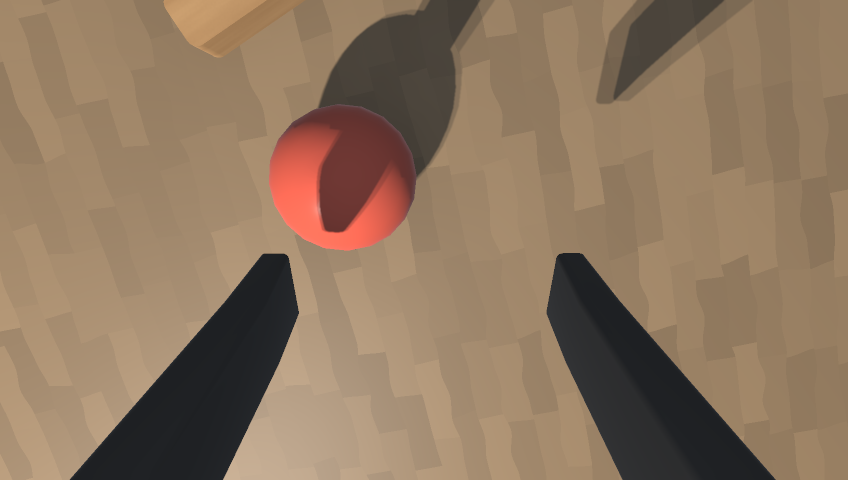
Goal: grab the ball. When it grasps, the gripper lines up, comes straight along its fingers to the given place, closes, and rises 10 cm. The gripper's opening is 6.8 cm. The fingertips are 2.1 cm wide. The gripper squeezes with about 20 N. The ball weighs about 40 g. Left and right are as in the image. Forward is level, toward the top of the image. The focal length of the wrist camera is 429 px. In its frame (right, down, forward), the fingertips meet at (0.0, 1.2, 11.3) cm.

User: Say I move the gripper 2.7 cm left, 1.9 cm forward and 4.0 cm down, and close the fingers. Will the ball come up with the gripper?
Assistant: Yes

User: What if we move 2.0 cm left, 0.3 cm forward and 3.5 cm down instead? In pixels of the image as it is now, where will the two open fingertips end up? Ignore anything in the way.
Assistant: (265, 248) and (462, 248)

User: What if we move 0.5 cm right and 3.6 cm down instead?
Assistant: (339, 256) and (535, 256)

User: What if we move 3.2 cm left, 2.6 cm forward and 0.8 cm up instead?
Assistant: (142, 190) and (433, 189)

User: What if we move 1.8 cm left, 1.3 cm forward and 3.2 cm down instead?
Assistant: (265, 221) and (469, 221)

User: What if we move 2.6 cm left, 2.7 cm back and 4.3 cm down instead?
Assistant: (263, 324) and (445, 323)

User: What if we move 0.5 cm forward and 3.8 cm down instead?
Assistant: (325, 240) and (519, 240)

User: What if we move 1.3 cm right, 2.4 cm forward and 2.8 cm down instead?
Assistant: (355, 187) and (569, 187)
